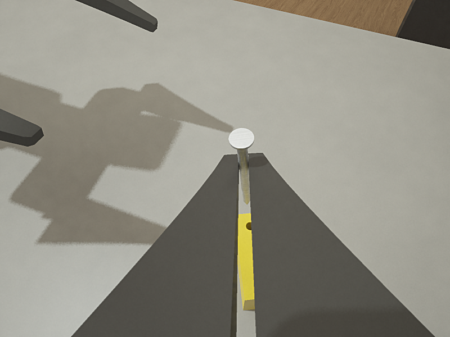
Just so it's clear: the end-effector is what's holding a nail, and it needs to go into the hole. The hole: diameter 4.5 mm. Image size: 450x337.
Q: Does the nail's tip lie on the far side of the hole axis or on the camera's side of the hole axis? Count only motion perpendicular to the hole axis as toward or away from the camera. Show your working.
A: Leading end at [247, 204], hole at [250, 226]
Gap along the axis ≈ 7.3 mm
Pushed straight in, it lands at [246, 210]
Its miss has a component of 14.7 px away from the camera
Scale that way ≈ 1.76 px/mm
Offset = 14.7 / 1.76 = 8.4 mm
Final answer: far side
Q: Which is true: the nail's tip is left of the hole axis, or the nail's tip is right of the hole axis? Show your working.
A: Leading end at [247, 204], hole at [250, 226]
Gap along the axis ≈ 7.3 mm
Pushed straight in, it lands at [246, 210]
Its miss has a component of 5.2 px left
Scale that way ≈ 1.95 px/mm
Offset = 5.2 / 1.95 = 2.7 mm
Final answer: left
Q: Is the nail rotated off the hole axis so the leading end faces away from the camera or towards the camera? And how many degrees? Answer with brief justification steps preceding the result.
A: If it were straight, the nail would be seen about 29° from end-on
It's seen about 24° from end-on
Its upper end leans 29 - 24 = 5° towards the camera, so its leading end points away from the camera
Final answer: away, 5°
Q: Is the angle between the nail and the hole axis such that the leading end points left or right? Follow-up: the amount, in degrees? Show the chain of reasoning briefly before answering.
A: Leading end at [247, 204]
50 mm back along its center line: [242, 145]
If it were straight, that would be at [252, 135]
The difference has a component of 9.4 px left
At about 2.84 px/mm, that's 9.4 / 2.84 = 3.3 mm
Its upper end leans asin(3.3 / 50) = 4° that way, so its leading end points right
Final answer: right, 4°
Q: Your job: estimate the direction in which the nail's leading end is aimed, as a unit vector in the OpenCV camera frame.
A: [0.10, 0.51, 0.85]
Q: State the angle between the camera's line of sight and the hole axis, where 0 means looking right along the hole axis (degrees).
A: 25°
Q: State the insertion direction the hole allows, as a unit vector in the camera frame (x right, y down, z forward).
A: [0.02, 0.59, 0.81]
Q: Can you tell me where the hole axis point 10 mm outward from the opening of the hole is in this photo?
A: [251, 217]
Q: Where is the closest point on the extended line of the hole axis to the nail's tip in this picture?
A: [250, 219]
